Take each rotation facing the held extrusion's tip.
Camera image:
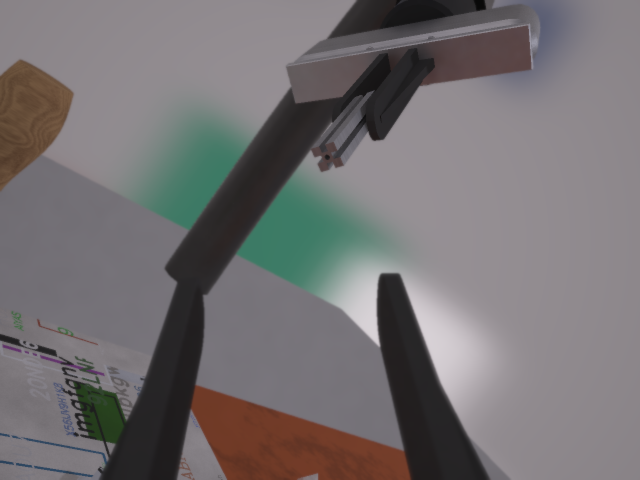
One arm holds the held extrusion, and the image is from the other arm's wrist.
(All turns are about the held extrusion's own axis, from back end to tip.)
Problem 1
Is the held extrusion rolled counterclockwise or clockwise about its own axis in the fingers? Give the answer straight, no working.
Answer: Counterclockwise
